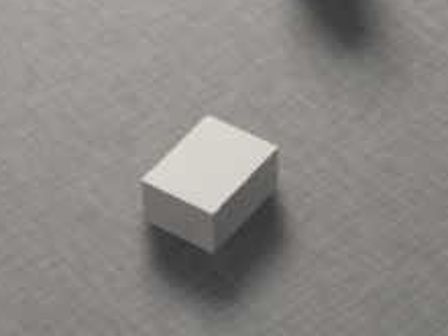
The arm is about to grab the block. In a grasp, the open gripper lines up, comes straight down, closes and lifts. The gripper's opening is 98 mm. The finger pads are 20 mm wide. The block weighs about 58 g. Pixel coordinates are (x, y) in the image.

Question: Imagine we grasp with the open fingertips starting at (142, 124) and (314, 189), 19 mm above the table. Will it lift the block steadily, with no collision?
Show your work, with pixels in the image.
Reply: Way in: clear.
The fingers overlap it by 9 mm from their tips.
Width at the pads: 42 mm
Once gripped, the pads press on it head-on.
Weight: about 58 g
Center of mass: (210, 183), 16 mm horizontally from the middle of where it's gripped
The pads can hold that.
Answer: Yes
